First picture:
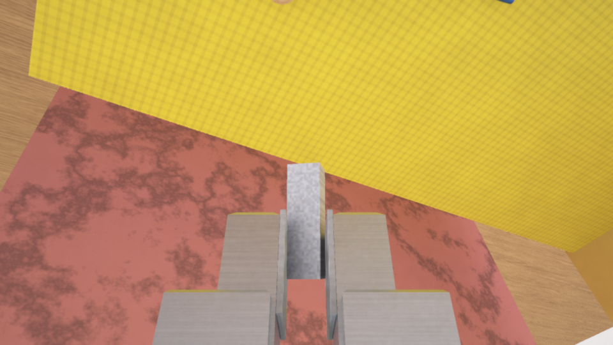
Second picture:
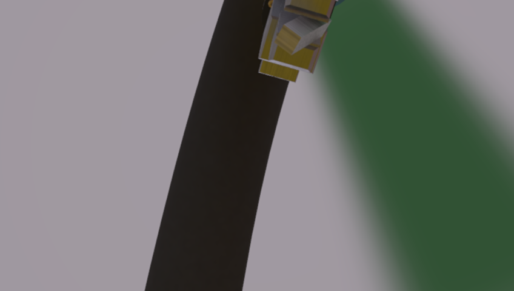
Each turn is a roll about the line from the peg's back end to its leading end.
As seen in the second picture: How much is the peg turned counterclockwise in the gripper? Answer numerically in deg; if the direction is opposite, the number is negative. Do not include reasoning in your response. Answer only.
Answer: -11
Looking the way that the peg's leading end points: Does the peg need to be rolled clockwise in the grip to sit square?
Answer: Yes
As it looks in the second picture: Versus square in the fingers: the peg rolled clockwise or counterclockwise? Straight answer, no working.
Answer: Clockwise
